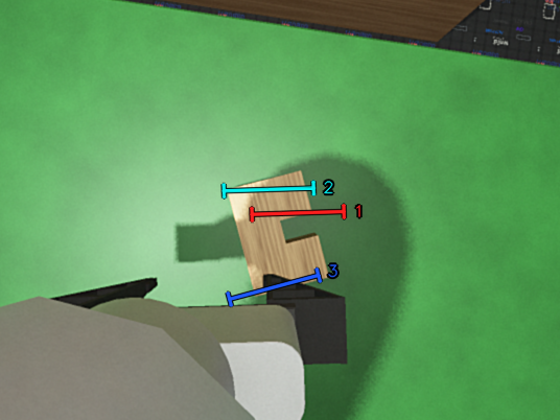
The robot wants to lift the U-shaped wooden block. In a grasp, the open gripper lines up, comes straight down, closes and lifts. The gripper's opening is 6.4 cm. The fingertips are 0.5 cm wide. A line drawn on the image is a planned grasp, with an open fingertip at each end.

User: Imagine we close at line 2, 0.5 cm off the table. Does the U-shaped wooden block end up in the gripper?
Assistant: Yes
